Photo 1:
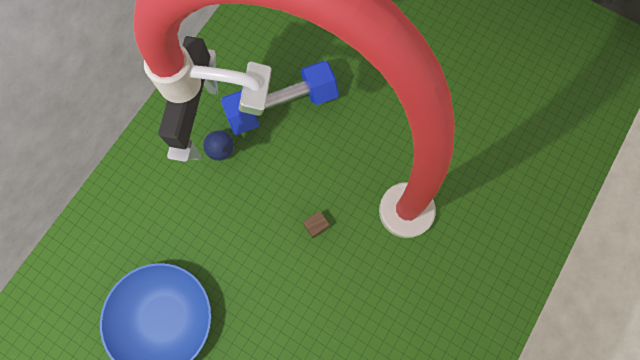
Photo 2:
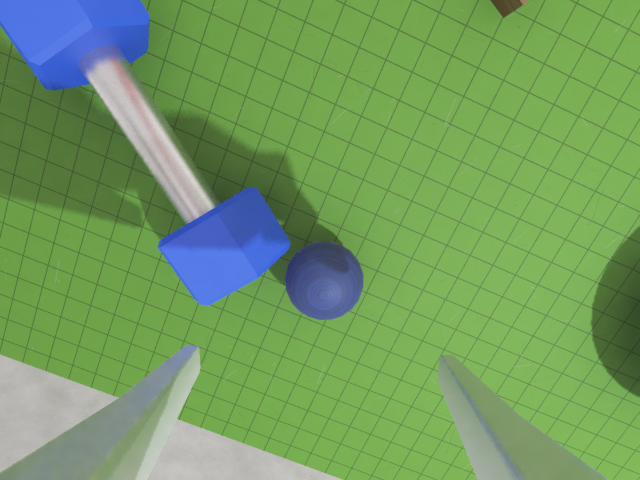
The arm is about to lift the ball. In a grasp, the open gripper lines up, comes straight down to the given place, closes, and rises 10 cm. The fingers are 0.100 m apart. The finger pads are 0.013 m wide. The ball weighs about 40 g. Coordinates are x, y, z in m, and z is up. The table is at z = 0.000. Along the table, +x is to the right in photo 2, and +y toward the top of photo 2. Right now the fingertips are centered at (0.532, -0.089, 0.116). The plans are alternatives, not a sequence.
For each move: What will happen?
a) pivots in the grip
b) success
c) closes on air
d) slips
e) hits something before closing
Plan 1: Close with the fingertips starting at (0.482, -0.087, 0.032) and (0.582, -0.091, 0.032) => e
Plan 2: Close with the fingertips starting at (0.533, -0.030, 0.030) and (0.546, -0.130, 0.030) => b
